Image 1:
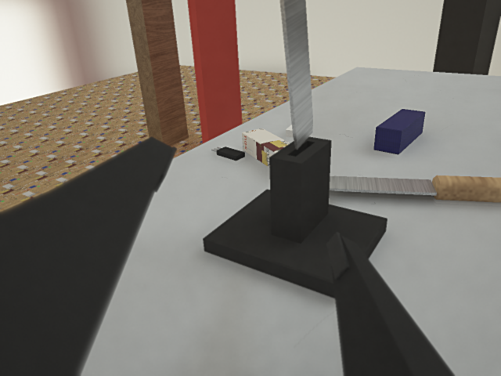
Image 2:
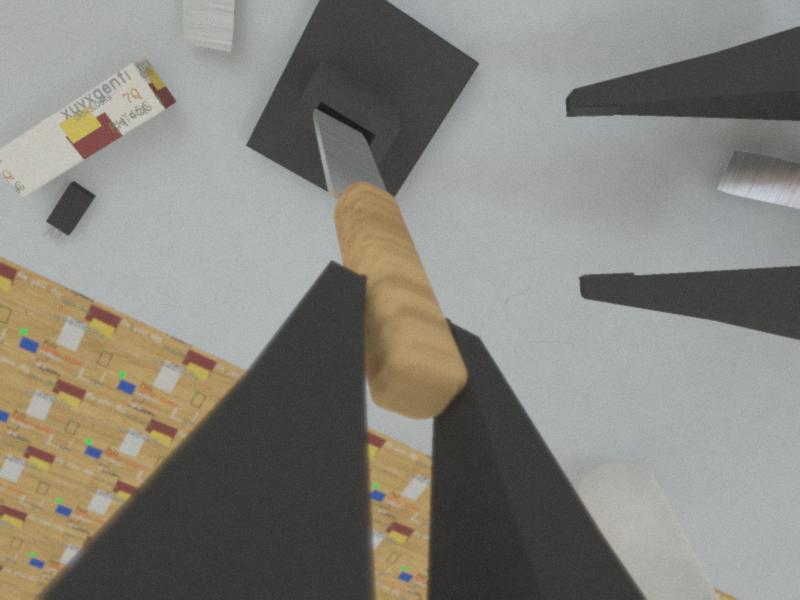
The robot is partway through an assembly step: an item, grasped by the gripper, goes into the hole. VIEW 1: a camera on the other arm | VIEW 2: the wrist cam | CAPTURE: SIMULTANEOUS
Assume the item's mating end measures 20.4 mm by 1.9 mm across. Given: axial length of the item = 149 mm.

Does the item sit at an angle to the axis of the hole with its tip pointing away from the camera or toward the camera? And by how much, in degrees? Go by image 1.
Away, 9°

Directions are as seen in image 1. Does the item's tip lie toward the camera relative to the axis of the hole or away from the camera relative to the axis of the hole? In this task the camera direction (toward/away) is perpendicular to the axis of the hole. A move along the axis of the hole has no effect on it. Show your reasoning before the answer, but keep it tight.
Image 1: tip at [304, 140], hole at [301, 148]
Image 2: tip at [337, 122], hole at [345, 124]
Let g be the gap along the axis, d the offset away from image 1's camera, and s the offset to the right in image 1
s ≈ 1.3 mm
In image 1 it looks 4.1 mm out along the axis: 0.93 g + 0.36 d = 4.1
In image 2 it looks -2.8 mm across the axis (right is positive): -0.99 d - 0.16 s = -2.8
Solving: g = 3.4 mm, d = 2.6 mm
=> Away

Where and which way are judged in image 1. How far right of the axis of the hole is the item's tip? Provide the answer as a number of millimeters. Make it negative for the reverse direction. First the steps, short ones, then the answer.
Tip at [304, 140], hole at [301, 148]
Gap along the axis ≈ 3.4 mm
Pushed straight in, it lands at [304, 146]
Its miss has a component of 2.5 px right
Scale that way ≈ 1.89 px/mm
Offset = 2.5 / 1.89 = 1.3 mm
=> 1.3

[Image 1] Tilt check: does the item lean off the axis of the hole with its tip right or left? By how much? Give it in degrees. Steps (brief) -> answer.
Tip at [304, 140]
50 mm back along its center line: [296, 44]
If it were straight, that would be at [305, 40]
The difference has a component of 8.8 px left
At about 2.16 px/mm, that's 8.8 / 2.16 = 4.1 mm
Its back end leans asin(4.1 / 50) = 5° that way, so its tip points right
=> Right, 5°

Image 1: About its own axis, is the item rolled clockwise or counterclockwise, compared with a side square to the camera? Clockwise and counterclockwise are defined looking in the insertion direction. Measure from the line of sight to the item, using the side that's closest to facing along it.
Clockwise

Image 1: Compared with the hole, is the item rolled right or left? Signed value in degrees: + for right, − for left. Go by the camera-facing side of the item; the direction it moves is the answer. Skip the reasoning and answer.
1

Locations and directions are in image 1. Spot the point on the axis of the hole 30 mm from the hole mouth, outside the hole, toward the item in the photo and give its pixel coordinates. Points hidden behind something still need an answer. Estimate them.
[302, 91]

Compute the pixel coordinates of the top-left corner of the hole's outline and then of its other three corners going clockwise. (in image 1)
[287, 154], [307, 140], [315, 142], [295, 156]

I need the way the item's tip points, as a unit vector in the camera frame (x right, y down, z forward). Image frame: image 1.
[0.14, 0.80, 0.58]

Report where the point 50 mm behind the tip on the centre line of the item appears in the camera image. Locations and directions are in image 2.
[354, 174]

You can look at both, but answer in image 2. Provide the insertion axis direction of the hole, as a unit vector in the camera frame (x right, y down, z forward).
[-0.03, -0.46, 0.89]

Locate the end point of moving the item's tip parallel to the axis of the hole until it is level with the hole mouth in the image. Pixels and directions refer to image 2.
[338, 120]

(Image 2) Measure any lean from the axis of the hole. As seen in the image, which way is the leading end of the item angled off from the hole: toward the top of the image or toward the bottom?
top

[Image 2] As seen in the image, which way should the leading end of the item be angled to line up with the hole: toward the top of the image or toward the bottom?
bottom

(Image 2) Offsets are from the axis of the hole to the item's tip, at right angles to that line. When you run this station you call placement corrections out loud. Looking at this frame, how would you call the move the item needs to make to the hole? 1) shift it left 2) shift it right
2
